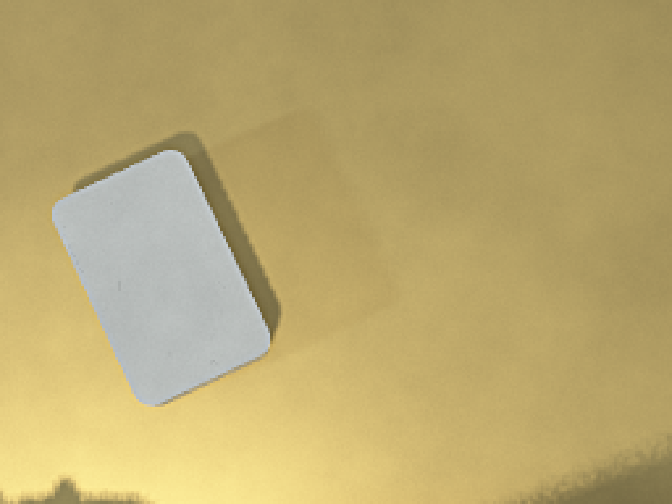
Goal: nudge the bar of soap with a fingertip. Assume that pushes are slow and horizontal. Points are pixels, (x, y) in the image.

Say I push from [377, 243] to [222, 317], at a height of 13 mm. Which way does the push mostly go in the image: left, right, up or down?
left

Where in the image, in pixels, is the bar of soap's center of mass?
[163, 280]

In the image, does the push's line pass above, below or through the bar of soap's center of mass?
Below it

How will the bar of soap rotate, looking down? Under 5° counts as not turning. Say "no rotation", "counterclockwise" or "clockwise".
clockwise
